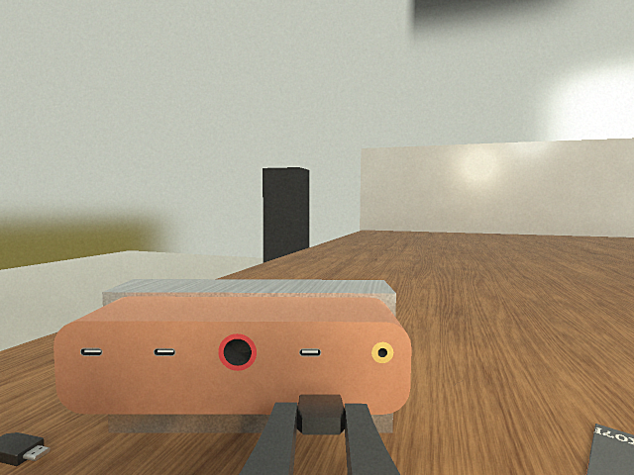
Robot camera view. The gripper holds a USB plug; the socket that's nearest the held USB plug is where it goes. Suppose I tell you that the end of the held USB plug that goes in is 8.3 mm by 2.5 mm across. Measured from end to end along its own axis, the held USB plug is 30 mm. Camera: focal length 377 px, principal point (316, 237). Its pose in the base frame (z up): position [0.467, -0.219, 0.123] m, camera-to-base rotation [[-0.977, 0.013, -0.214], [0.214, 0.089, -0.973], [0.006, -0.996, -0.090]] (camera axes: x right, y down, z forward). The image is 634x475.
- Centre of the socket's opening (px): (310, 352)
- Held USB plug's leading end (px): (319, 398)
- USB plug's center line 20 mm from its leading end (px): (320, 415)
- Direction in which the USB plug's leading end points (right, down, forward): [-0.01, 0.16, 0.99]
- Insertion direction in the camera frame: [-0.01, -0.09, 1.00]
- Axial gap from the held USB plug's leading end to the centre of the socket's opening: 24.5 mm
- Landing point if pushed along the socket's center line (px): (318, 367)
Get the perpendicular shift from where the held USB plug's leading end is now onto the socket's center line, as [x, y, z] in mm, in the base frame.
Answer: [3.6, -0.8, 6.6]
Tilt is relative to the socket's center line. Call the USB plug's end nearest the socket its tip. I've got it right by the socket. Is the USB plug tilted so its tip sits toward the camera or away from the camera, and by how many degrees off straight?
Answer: Tip away from the camera, 14.6°
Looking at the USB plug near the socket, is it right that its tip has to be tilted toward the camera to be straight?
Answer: Yes
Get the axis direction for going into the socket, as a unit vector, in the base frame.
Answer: [-0.21, -0.98, 0.00]
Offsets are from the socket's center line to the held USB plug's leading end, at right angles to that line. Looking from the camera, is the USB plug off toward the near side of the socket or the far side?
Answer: Far side
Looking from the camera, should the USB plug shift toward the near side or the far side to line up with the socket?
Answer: Near side
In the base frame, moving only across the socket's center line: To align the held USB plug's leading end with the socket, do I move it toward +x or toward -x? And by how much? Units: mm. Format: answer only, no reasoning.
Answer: 3.6 mm +x
